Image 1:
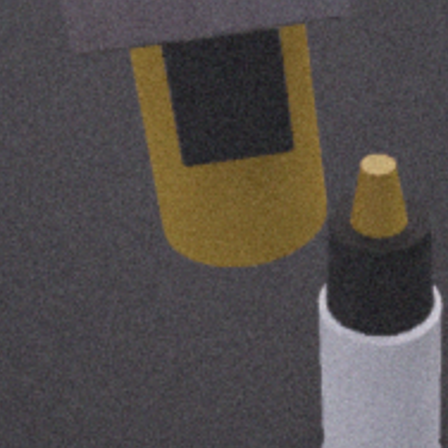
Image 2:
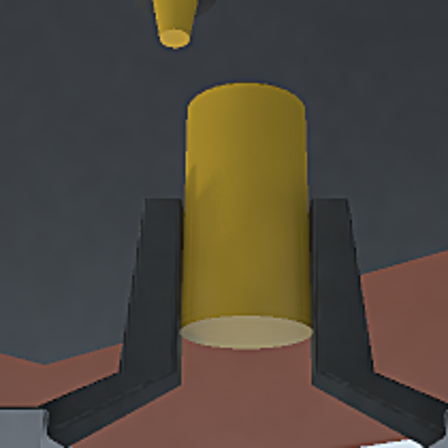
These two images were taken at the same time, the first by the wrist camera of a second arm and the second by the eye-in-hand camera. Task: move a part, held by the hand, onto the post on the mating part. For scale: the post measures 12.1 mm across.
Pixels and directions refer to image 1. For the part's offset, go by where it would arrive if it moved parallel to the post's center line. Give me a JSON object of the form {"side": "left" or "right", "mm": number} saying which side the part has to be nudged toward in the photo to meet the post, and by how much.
{"side": "right", "mm": 13.7}
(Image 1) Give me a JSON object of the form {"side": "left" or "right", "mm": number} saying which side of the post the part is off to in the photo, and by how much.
{"side": "left", "mm": 13.7}
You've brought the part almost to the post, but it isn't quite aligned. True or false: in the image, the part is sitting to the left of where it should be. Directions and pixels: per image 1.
True
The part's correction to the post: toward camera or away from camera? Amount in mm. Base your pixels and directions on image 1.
Away from camera, 10.1 mm.
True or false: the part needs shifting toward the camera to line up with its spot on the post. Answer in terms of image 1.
False
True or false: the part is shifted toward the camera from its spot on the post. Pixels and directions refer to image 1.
True
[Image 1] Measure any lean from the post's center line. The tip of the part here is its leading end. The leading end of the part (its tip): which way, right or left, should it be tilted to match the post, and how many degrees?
Left, 4°
